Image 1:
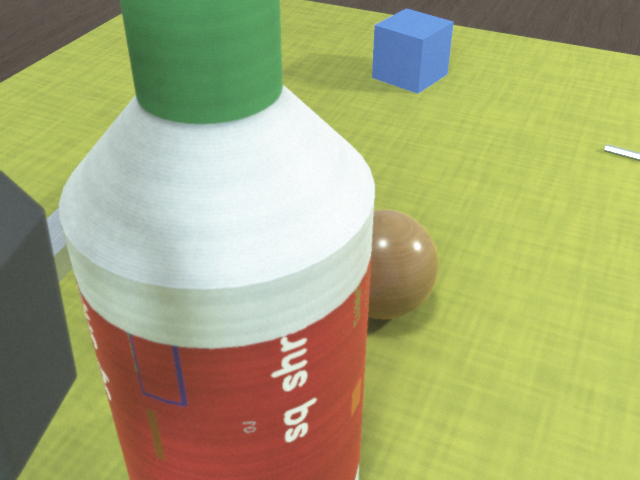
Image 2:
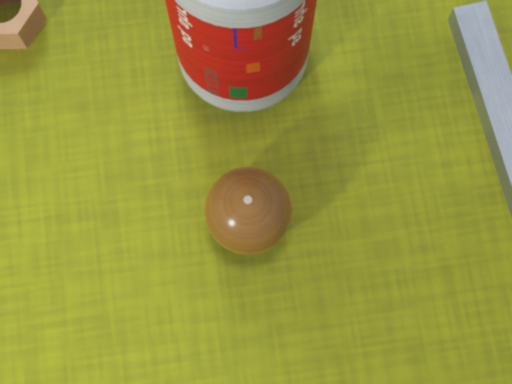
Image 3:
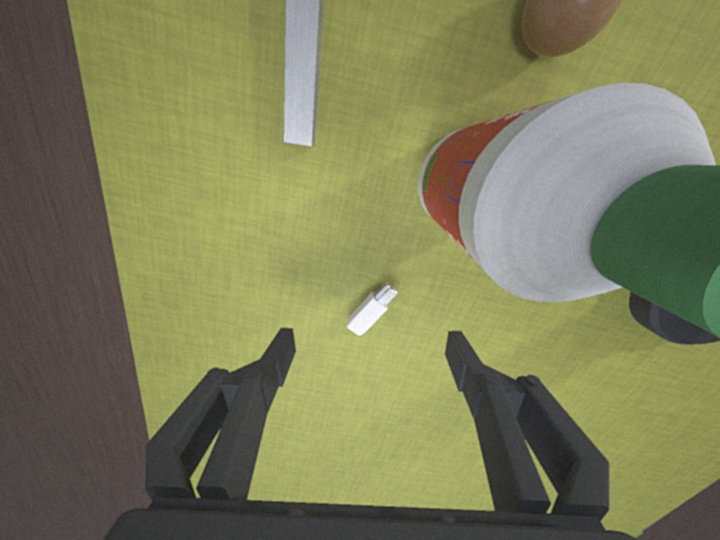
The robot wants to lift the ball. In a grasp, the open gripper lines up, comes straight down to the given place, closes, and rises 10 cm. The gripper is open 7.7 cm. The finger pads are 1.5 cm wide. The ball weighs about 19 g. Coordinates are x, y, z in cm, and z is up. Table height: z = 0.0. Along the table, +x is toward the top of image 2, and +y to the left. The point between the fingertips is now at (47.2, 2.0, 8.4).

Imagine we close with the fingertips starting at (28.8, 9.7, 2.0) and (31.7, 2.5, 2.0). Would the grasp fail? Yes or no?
No
